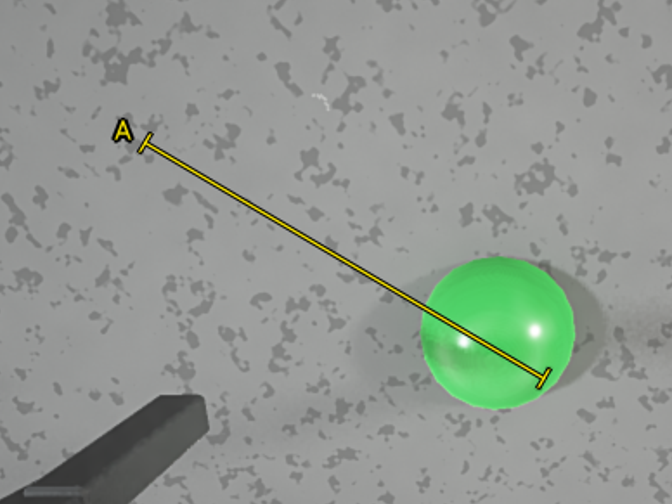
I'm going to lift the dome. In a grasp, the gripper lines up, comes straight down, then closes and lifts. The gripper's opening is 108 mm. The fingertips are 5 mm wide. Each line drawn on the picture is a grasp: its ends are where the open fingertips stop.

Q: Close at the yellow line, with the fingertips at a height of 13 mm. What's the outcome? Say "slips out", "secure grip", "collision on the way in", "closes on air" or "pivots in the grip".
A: collision on the way in
